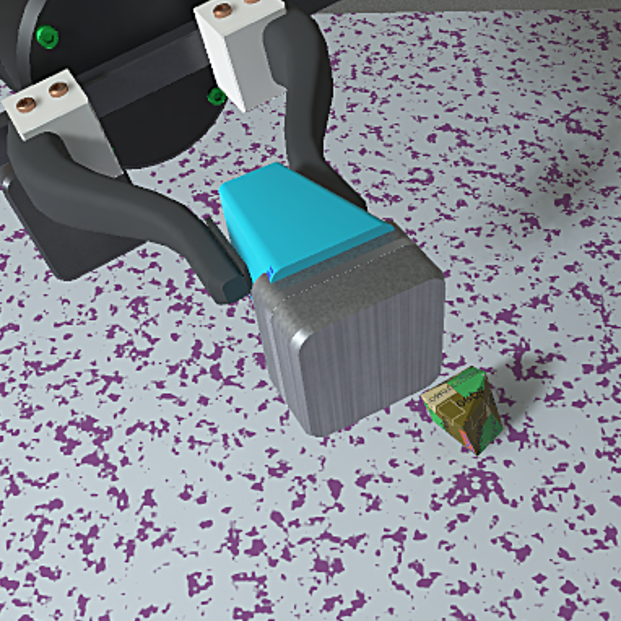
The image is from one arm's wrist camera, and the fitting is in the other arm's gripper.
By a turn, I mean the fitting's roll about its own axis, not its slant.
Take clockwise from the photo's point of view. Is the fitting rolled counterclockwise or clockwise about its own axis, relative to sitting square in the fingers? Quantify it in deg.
6° clockwise

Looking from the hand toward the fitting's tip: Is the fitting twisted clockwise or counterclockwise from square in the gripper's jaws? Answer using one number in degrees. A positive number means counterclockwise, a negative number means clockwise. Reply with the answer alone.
6

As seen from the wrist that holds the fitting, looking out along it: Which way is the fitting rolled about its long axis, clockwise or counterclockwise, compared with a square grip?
counterclockwise
